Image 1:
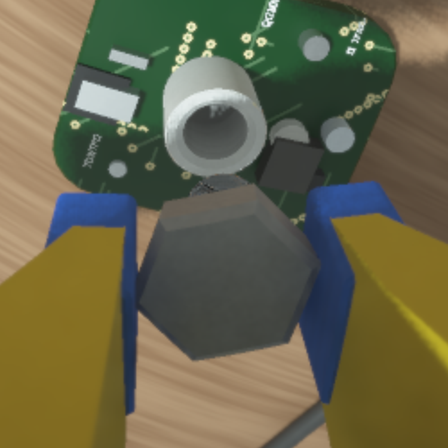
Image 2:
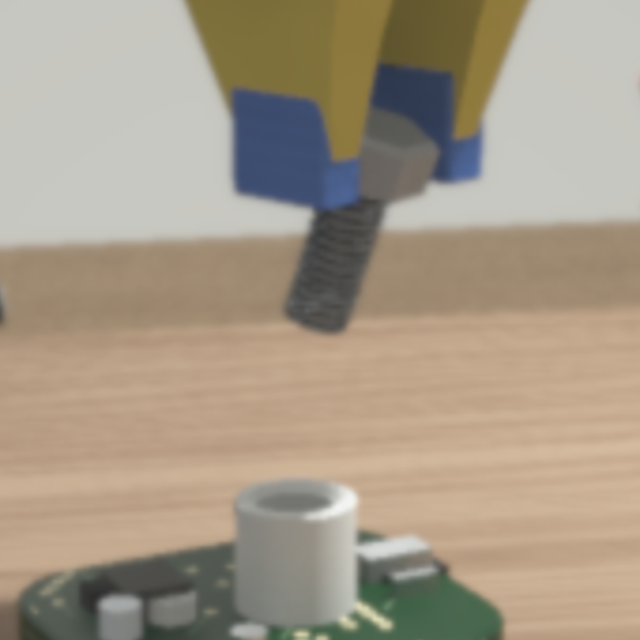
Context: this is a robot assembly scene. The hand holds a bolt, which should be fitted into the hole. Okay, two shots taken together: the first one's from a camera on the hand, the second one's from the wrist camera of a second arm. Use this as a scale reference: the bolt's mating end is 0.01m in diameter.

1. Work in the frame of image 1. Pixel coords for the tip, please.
(223, 206)

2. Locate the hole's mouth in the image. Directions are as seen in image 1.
(216, 135)

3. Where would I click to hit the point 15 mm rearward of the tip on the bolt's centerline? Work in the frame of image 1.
(223, 240)

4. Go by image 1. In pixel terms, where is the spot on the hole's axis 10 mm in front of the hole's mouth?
(221, 163)

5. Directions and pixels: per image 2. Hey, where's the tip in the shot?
(314, 319)

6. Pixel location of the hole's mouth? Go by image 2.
(295, 496)

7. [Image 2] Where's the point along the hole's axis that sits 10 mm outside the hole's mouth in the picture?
(294, 430)

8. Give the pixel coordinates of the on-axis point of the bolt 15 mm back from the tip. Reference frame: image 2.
(345, 223)

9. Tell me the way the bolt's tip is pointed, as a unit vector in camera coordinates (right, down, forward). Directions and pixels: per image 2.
[-0.28, 0.85, 0.44]

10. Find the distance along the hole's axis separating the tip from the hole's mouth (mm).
26.6 mm

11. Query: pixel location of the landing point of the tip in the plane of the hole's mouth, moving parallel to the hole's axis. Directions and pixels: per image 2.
(315, 498)

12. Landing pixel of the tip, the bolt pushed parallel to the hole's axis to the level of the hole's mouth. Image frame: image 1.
(208, 122)

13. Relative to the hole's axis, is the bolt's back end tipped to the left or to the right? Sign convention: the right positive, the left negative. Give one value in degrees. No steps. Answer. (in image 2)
16.5

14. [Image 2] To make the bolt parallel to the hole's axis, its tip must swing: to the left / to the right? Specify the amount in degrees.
Right, 16.5 deg

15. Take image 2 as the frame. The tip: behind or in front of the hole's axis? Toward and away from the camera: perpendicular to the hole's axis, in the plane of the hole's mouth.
In front

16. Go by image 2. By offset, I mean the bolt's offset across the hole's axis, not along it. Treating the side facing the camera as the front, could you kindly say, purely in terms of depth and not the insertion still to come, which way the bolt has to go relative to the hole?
Toward the back

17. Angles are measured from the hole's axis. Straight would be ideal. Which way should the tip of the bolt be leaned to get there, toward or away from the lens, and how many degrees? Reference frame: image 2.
Toward the lens, 9.5°

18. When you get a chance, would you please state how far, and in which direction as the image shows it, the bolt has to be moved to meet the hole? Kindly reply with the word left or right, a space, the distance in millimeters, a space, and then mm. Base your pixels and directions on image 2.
left 2.9 mm

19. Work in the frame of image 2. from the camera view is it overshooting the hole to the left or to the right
to the right

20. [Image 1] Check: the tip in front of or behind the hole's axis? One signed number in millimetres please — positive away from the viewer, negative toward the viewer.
-2.9

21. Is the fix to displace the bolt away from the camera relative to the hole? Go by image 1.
Yes
